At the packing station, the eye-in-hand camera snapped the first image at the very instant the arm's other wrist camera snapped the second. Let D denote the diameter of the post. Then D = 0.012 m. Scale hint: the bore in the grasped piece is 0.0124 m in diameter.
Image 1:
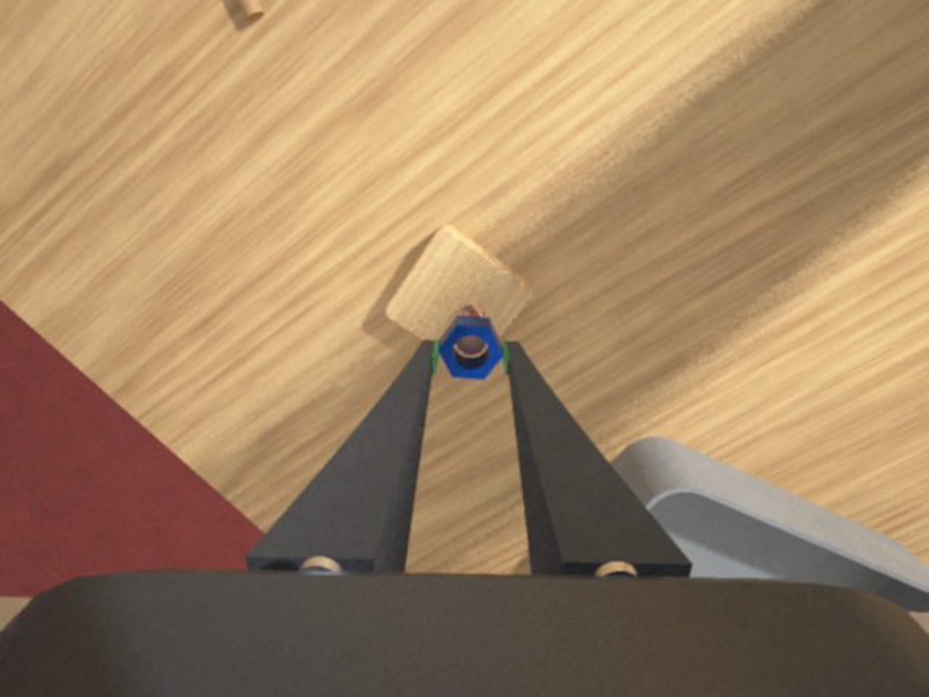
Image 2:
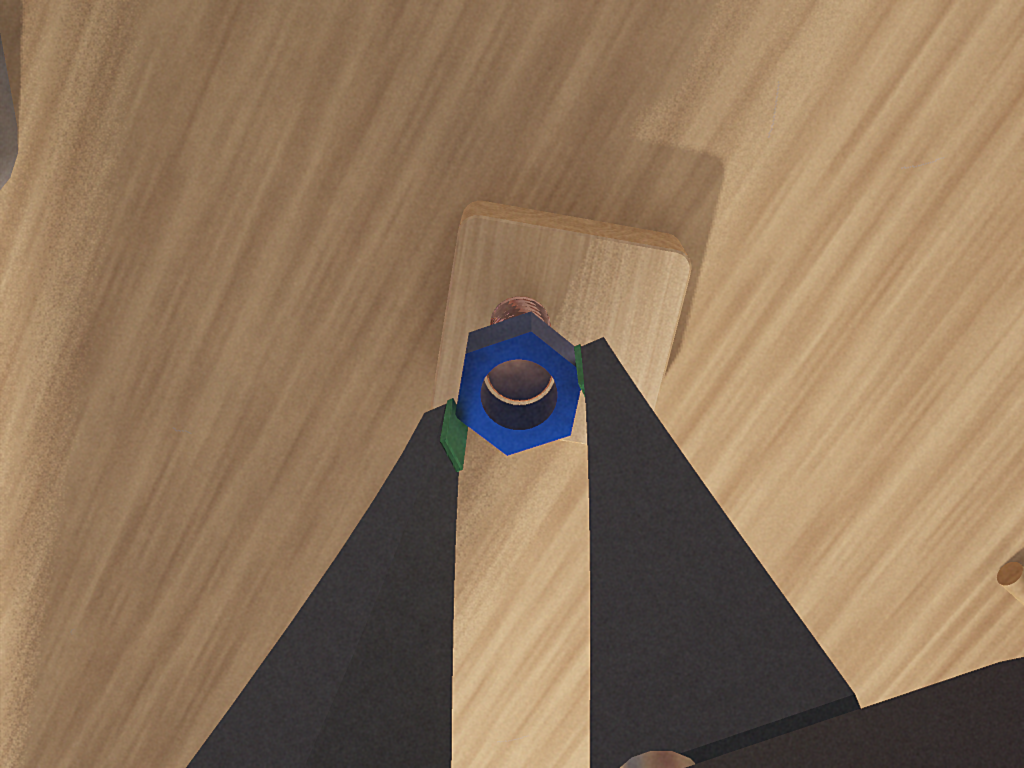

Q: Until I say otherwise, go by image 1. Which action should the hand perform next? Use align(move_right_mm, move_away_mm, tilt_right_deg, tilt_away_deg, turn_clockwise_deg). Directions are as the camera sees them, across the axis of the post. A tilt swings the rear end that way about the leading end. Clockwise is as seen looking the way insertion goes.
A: align(0.0, -0.1, 0, 0, 0)
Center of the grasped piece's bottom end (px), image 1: (470, 341)
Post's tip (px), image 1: (470, 341)
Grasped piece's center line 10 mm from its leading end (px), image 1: (470, 352)
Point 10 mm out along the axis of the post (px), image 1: (470, 352)
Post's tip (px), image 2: (519, 371)
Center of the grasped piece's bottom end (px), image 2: (519, 371)
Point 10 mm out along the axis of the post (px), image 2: (519, 394)
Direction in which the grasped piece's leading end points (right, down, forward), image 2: [0.01, -0.39, 0.92]
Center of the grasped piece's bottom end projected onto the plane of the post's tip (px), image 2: (519, 371)
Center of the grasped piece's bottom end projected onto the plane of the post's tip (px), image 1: (470, 341)
